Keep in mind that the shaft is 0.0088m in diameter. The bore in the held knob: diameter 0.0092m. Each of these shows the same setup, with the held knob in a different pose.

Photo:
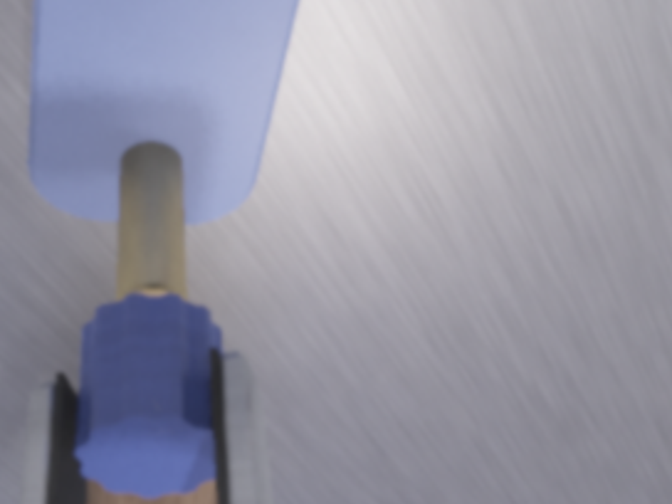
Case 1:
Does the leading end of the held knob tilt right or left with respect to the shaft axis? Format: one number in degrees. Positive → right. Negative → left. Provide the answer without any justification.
0
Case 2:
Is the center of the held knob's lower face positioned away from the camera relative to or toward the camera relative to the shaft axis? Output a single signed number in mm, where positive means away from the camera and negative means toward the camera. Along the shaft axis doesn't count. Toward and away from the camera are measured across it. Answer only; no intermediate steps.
-0.1
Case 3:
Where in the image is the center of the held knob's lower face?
(151, 335)
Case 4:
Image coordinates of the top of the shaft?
(151, 309)
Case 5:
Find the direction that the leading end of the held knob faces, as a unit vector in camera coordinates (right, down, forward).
[0.00, -0.68, 0.73]

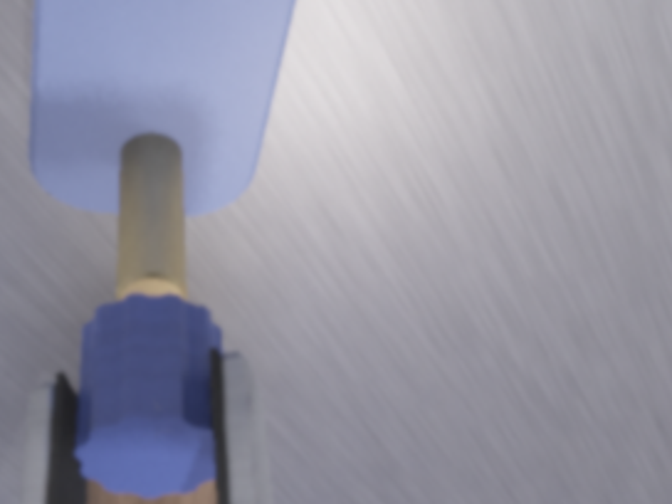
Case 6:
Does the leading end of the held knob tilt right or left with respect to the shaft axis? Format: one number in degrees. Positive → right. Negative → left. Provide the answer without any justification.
0
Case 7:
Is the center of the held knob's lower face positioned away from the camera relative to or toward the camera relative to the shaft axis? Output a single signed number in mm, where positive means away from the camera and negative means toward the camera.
0.0
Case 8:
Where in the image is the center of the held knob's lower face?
(151, 335)
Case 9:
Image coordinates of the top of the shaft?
(151, 298)
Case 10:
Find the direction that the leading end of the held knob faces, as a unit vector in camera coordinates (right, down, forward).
[0.00, -0.68, 0.73]
